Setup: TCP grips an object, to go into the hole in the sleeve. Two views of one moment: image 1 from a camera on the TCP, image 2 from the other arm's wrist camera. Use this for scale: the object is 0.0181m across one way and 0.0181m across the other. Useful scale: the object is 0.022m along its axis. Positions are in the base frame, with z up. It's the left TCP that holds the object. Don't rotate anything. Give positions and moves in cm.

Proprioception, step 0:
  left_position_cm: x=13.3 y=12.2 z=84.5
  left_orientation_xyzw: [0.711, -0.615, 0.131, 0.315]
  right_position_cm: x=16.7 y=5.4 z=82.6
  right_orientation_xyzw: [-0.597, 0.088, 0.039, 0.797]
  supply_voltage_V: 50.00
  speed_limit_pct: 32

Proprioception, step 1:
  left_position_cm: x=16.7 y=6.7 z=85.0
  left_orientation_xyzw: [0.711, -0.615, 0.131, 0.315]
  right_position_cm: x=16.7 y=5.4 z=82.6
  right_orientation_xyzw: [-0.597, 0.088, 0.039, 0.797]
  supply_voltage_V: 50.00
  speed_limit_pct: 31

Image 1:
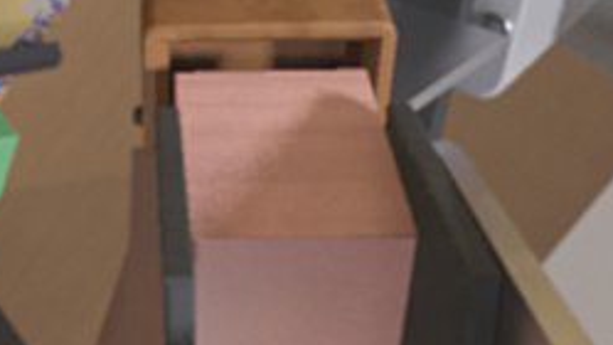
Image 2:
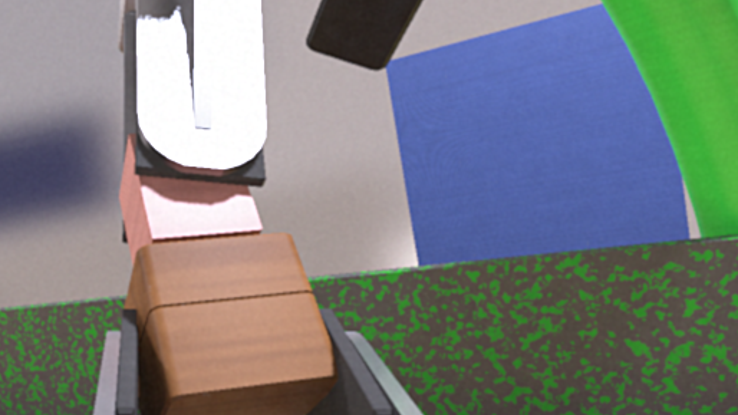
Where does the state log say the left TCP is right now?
x=16.7 y=6.7 z=85.0
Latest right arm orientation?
[-0.597, 0.088, 0.039, 0.797]
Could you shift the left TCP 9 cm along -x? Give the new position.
x=7.7 y=6.7 z=85.0
